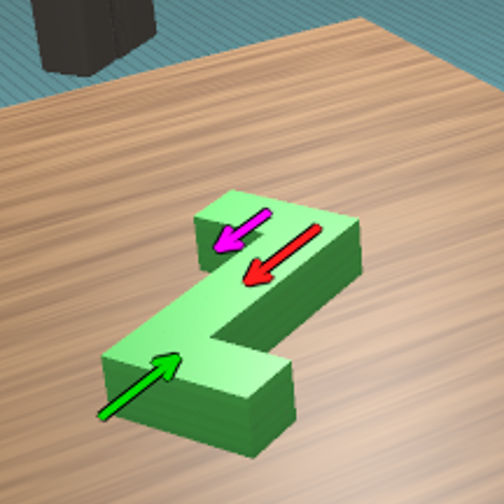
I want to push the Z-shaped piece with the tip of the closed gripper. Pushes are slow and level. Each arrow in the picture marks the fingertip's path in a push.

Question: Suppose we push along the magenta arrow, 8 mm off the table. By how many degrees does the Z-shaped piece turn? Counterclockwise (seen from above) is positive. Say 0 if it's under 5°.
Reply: 11
